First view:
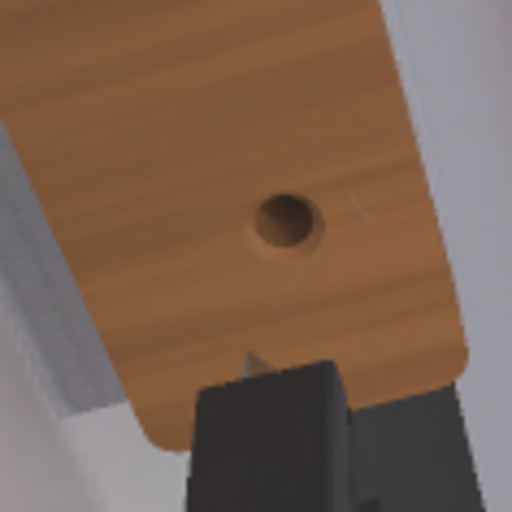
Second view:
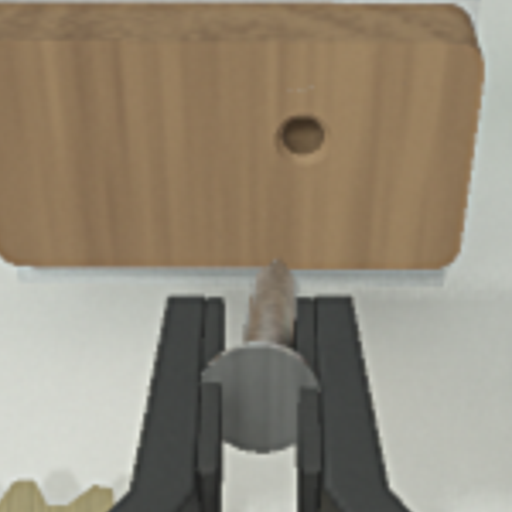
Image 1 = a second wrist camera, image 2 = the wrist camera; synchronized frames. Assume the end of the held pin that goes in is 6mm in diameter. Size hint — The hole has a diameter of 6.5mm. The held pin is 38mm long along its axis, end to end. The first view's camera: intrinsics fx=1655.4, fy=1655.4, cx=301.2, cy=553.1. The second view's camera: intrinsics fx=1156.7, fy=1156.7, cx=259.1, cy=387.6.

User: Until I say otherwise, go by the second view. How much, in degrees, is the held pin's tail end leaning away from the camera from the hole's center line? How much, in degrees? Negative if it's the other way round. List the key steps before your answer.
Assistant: Tip at (278, 260)
30 mm back along its center line: (264, 364)
If it were straight, that would be at (278, 409)
The difference has a component of 41.4 px toward the camera
At about 6.6 px/mm, that's 41.4 / 6.6 = 6.3 mm
Its tail end leans asin(6.3 / 30) = 12° that way, so its tip points away from the camera
Answer: -12
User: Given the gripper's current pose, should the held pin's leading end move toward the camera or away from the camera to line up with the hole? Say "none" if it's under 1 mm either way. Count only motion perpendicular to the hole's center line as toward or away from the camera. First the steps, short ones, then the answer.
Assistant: The second view: tip at (278, 260), hole at (303, 140)
The first view: tip at (249, 355), hole at (283, 227)
Let g be the gap along the axis, d the offset away from the second view's camera, and s the offset to the right in the second view
s ≈ -3.8 mm
In the second view it looks 15.8 mm out along the axis: 0.49 g + 0.87 d + 0.02 s = 15.8
In the first view it looks -4.0 mm across the axis (right is positive): -0.96 d + 0.26 s = -4.0
Solving: g = 26.8 mm, d = 3.1 mm
Answer: toward
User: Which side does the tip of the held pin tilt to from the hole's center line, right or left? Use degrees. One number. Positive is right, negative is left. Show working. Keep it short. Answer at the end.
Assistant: Tip at (278, 260)
30 mm back along its center line: (264, 364)
If it were straight, that would be at (278, 409)
The difference has a component of 12.5 px left
At about 8.75 px/mm, that's 12.5 / 8.75 = 1.4 mm
Its tail end leans asin(1.4 / 30) = 3° that way, so its tip points right
Answer: 3
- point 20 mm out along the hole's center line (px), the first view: (290, 335)
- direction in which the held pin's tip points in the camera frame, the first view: [-0.22, -0.57, 0.79]
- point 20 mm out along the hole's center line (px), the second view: (305, 212)
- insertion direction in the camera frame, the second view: [0.01, -0.66, 0.75]
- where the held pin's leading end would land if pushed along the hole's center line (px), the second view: (278, 158)
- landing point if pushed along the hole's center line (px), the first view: (245, 206)
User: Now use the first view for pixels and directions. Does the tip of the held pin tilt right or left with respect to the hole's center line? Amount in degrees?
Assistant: Hard to tell from this view: somewhere between 38° left and 4° left. I'd look again from closer, or from another side.
